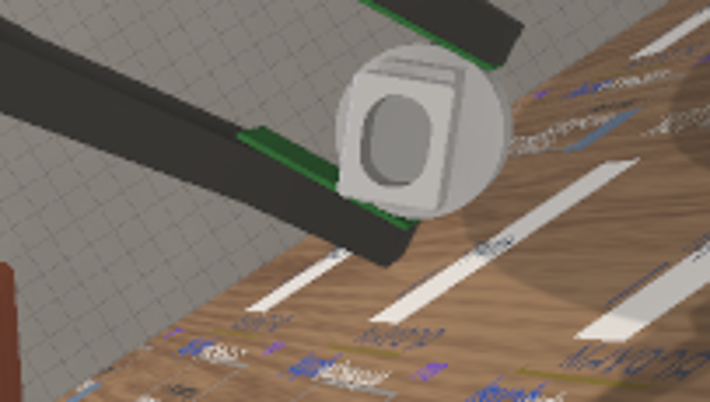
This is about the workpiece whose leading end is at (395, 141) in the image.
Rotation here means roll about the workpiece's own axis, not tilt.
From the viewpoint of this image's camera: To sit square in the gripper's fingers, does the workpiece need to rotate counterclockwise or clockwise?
clockwise
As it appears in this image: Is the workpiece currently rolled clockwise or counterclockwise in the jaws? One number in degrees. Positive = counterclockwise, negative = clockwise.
+19
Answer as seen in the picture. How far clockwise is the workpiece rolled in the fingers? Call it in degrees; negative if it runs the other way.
-19
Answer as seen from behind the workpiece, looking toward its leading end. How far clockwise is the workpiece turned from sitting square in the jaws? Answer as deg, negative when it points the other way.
+19
